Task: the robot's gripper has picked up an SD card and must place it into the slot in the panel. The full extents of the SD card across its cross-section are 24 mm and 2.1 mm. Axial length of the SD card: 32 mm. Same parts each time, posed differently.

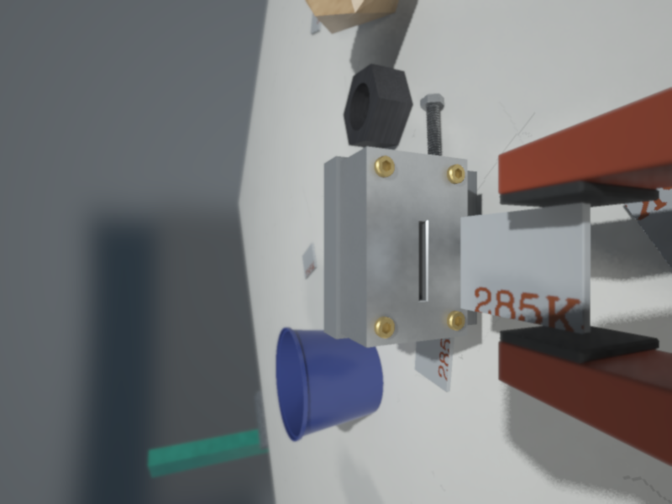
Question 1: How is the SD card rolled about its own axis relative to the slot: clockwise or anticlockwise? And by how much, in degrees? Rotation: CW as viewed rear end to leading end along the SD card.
0°

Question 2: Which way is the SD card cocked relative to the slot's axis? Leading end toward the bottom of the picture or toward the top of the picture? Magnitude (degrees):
0°

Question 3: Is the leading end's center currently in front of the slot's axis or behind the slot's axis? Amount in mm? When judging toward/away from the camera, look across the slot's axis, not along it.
0.0 mm

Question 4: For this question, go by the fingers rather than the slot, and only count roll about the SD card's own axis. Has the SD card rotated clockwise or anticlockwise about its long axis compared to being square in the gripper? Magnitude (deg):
0°

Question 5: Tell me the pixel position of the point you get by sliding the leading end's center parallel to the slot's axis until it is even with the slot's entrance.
(423, 260)

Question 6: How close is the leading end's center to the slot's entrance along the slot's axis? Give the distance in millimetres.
17.5 mm

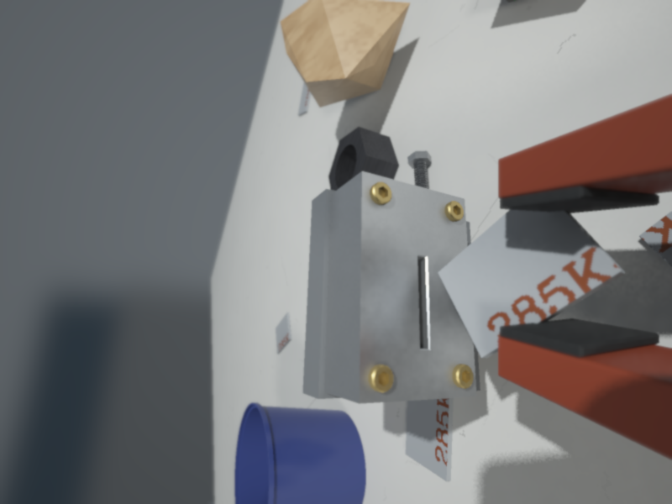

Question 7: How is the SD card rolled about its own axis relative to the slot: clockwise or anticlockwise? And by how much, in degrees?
1° clockwise

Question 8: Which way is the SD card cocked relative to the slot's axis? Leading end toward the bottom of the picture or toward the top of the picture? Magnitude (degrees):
28° down

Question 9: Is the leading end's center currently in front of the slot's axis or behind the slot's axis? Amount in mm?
1.5 mm behind

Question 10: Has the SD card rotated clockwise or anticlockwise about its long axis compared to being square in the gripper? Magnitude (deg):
15° clockwise

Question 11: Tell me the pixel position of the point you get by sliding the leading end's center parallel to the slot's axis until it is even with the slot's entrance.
(429, 314)

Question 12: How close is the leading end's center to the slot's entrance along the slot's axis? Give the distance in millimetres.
10.8 mm

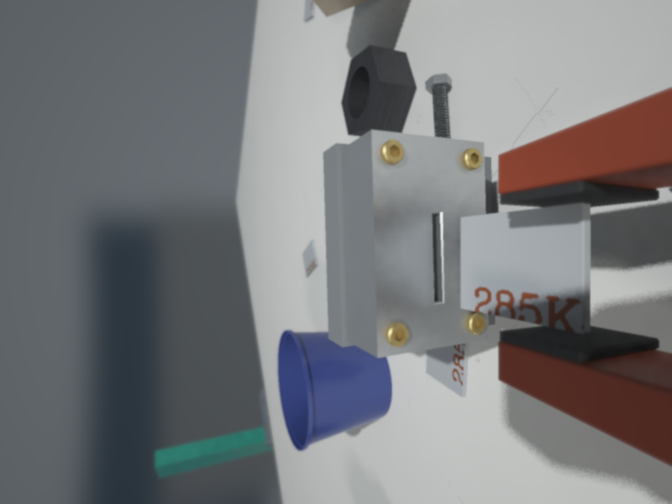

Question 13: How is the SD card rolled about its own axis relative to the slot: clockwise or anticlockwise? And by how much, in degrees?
2° clockwise

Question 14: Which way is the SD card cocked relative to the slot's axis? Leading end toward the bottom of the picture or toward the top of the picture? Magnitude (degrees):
0°

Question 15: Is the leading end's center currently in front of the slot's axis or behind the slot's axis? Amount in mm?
3.9 mm behind

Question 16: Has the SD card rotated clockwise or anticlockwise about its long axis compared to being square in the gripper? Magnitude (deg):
0°

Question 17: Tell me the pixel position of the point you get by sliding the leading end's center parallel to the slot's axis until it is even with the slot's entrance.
(449, 262)

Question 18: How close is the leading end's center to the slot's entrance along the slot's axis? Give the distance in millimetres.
5.6 mm

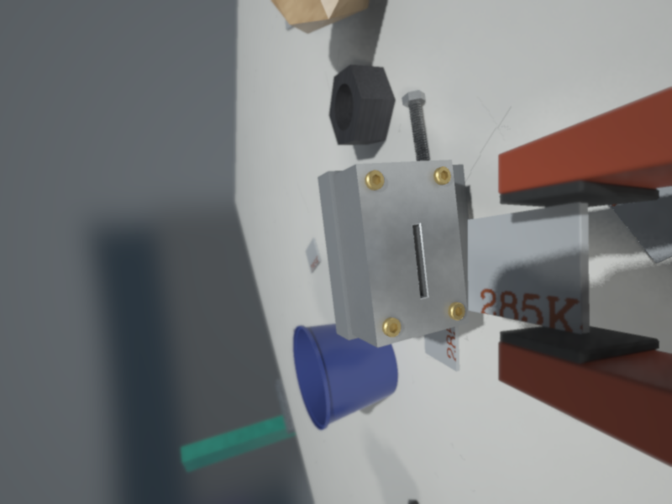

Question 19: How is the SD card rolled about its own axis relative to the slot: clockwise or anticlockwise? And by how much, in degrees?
8° clockwise

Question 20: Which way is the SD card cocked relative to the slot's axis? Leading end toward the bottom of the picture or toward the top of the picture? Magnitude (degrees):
1° down

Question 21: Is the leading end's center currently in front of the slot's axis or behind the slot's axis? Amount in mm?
2.2 mm in front

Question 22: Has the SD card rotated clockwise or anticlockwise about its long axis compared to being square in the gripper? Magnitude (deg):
1° clockwise

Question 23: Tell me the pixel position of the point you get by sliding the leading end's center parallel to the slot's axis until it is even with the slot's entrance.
(415, 262)

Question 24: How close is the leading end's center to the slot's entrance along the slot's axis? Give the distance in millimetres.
25.5 mm

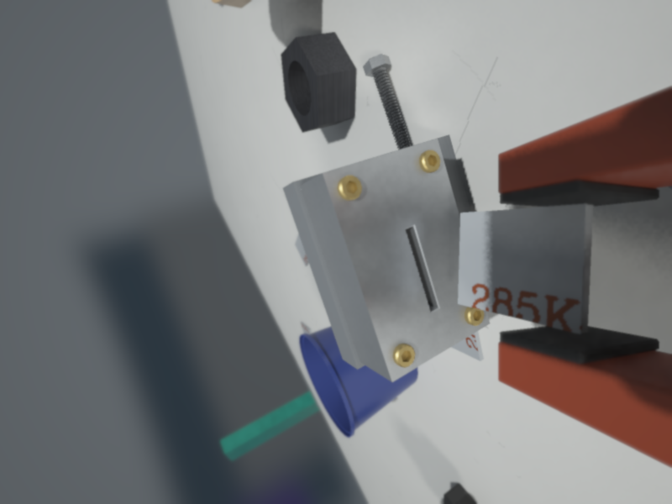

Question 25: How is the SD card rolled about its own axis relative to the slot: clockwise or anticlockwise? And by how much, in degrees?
20° clockwise

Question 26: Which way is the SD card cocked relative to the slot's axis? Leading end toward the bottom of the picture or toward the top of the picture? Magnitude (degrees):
2° up

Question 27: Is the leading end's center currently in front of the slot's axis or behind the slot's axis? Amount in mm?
5.9 mm behind

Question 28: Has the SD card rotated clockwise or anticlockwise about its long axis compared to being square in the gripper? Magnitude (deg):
0°

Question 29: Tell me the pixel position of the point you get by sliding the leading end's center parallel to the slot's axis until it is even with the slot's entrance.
(440, 257)

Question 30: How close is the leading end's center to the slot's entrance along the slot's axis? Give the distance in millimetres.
8.5 mm

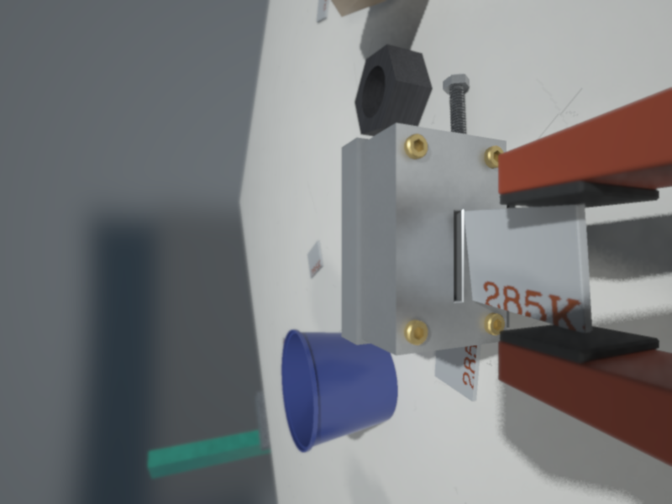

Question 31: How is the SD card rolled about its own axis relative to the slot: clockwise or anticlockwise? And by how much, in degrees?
10° anticlockwise

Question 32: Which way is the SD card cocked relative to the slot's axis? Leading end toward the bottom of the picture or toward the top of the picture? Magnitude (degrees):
4° up

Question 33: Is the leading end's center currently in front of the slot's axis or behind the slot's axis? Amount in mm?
2.1 mm behind

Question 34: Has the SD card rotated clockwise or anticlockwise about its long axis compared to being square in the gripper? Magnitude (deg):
9° anticlockwise

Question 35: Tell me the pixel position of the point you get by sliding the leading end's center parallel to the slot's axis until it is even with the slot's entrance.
(464, 255)

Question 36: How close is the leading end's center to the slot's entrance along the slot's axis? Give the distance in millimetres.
2.4 mm

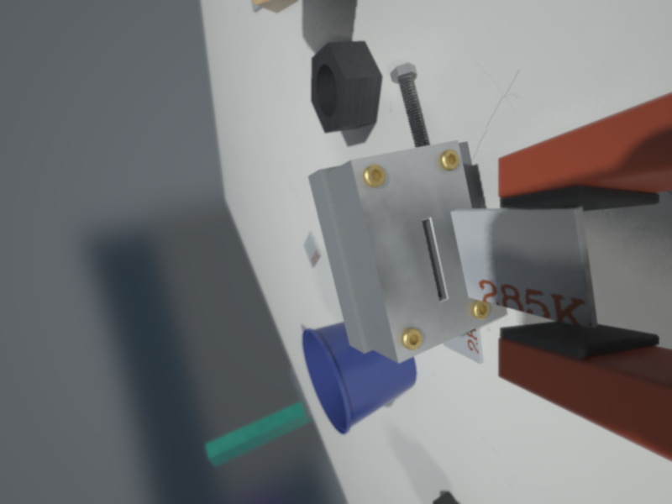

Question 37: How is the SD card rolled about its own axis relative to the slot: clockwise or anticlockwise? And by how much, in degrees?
4° anticlockwise

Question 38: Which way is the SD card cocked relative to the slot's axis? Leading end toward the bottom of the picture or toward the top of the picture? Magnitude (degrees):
5° up

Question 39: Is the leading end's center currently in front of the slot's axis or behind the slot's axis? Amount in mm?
0.8 mm in front

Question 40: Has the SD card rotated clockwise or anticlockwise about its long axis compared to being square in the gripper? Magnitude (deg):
19° anticlockwise

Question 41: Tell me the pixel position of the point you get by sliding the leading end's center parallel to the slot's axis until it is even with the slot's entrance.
(433, 253)

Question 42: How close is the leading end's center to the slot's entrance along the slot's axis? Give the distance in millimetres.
12.1 mm

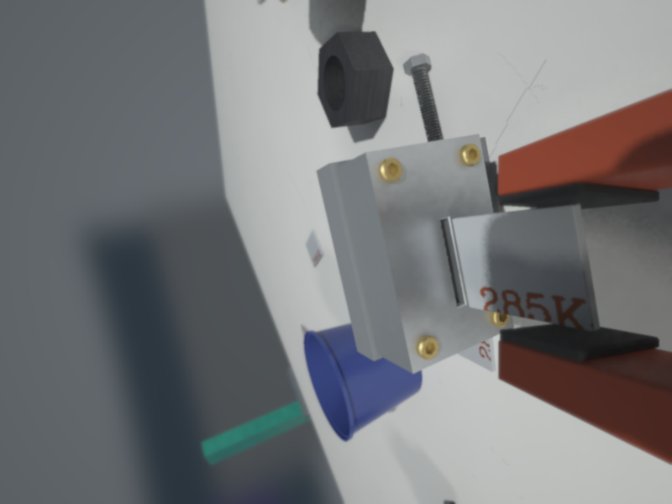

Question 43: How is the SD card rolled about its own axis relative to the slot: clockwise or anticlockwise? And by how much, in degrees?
0°

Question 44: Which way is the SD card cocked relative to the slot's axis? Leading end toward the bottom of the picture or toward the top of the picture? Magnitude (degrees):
0°

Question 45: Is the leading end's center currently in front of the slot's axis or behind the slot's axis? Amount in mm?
0.0 mm

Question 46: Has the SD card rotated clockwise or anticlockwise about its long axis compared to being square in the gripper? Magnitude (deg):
14° anticlockwise

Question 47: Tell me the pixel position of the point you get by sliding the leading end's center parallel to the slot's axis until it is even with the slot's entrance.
(453, 262)

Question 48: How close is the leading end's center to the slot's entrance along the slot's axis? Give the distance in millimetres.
3.8 mm
